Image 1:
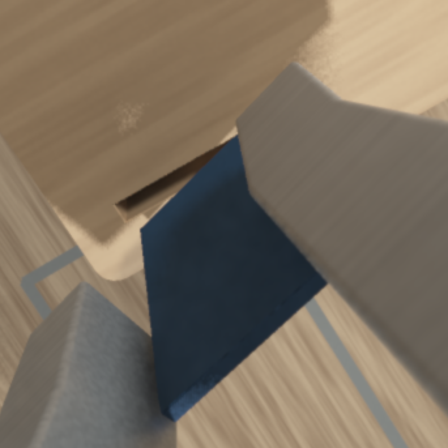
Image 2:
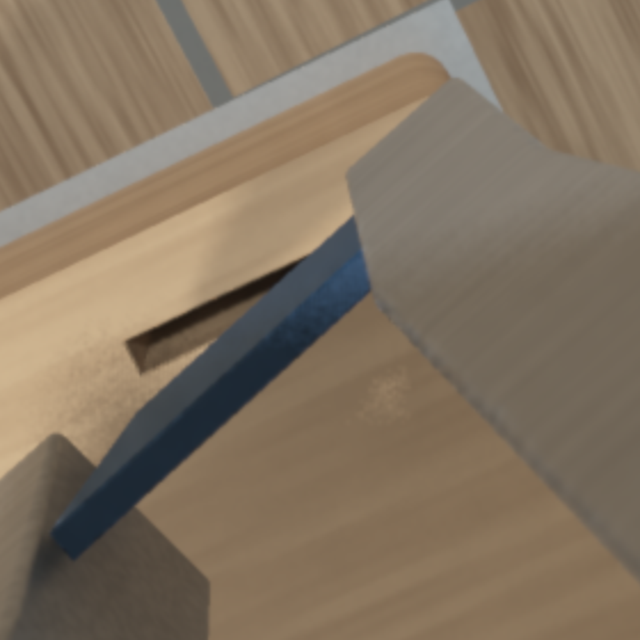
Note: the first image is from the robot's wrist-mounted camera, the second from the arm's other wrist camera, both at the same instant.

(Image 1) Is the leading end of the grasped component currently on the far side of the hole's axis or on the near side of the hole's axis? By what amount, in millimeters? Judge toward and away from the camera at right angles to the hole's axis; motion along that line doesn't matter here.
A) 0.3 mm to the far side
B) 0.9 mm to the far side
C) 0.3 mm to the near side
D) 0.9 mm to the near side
D
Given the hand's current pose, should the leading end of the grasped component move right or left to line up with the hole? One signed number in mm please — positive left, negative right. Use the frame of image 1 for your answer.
+1.0
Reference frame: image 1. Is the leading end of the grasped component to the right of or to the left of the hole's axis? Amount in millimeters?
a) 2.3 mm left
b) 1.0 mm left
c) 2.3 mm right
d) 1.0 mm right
d
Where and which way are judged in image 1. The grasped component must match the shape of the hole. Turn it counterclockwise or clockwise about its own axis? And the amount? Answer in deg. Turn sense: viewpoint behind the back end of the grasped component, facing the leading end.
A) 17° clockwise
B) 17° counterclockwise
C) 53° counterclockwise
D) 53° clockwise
A
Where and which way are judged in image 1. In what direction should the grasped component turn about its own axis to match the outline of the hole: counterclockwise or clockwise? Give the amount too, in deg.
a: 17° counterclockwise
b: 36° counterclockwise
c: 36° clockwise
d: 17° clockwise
d
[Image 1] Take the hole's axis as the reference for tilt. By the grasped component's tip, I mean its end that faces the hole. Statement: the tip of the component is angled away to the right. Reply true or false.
false
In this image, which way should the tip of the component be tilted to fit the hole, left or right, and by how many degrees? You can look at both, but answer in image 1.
Right, 3 degrees
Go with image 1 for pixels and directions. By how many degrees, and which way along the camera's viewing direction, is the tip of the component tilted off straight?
9° toward the camera
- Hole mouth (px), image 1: (198, 169)
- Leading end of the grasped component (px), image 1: (206, 172)
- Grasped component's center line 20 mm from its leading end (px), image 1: (230, 268)
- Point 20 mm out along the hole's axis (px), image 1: (207, 239)
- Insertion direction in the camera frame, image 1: [-0.03, -0.22, 0.97]
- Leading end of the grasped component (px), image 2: (262, 315)
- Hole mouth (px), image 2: (276, 290)
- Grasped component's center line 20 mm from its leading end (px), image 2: (238, 365)
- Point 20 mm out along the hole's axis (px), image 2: (273, 380)
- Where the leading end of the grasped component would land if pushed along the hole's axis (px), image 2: (263, 302)
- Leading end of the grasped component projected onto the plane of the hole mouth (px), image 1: (205, 162)
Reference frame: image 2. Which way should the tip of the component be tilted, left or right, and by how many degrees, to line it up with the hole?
Left, 4 degrees
